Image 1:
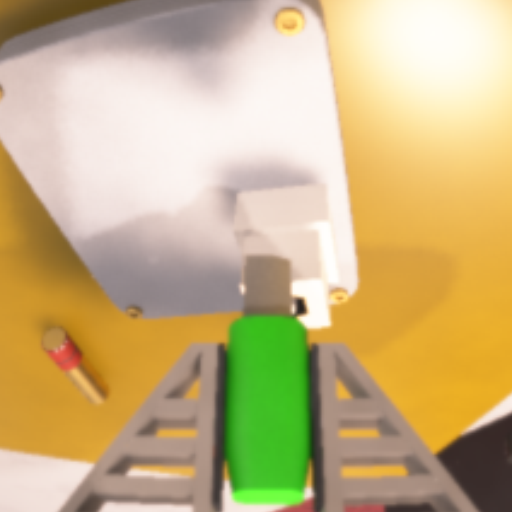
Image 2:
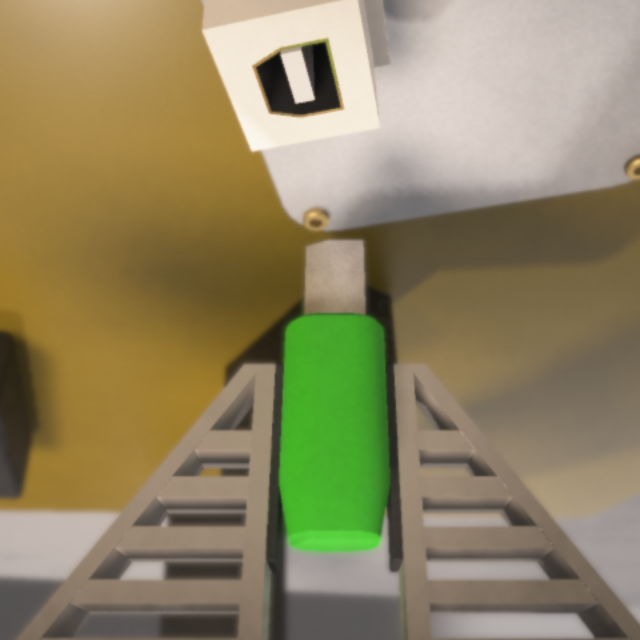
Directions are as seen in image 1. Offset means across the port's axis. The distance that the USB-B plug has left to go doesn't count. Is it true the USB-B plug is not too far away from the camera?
Yes
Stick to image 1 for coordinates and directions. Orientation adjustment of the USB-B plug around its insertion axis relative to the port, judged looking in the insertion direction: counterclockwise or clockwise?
counterclockwise
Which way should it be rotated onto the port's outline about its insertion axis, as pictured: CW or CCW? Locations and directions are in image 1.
CCW
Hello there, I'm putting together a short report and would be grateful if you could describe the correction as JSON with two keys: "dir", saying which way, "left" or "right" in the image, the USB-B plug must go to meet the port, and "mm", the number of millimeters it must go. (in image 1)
{"dir": "right", "mm": 4}
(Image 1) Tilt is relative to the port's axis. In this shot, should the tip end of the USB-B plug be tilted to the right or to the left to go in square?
It should be tilted to the right.
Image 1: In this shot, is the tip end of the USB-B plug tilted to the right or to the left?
It's tilted to the left.
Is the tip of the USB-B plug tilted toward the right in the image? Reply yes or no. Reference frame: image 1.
no
